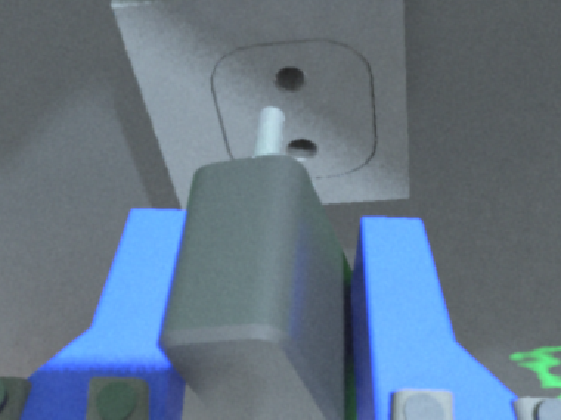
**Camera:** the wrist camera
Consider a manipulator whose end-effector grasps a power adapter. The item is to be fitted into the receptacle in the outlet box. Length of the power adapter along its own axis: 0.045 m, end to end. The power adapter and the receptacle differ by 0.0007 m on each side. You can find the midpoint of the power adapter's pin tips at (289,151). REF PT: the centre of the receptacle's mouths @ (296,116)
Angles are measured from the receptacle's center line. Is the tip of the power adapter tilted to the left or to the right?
The tip is tilted to the right.

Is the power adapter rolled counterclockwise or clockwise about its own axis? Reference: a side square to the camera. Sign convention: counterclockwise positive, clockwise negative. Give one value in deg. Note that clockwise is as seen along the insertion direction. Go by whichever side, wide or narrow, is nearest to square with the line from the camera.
22
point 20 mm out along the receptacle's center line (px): (295,197)
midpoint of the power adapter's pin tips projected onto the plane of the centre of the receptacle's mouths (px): (290,99)
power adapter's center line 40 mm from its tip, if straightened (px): (285,368)

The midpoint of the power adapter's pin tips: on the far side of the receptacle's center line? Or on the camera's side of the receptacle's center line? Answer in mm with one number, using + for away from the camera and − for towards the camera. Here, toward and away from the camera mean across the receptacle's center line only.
-4
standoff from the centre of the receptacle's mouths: 13 mm
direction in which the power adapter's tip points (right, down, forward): [0.10, -0.66, 0.74]

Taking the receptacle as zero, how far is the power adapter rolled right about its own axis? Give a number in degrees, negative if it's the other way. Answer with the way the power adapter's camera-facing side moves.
-11

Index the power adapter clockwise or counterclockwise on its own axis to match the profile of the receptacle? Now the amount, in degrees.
clockwise, 11 degrees

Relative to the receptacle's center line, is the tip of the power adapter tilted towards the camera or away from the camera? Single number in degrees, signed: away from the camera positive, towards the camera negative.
-1
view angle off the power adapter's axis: 48 degrees

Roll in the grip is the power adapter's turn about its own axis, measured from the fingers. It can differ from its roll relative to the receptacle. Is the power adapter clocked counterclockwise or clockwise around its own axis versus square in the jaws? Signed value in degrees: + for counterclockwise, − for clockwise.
20
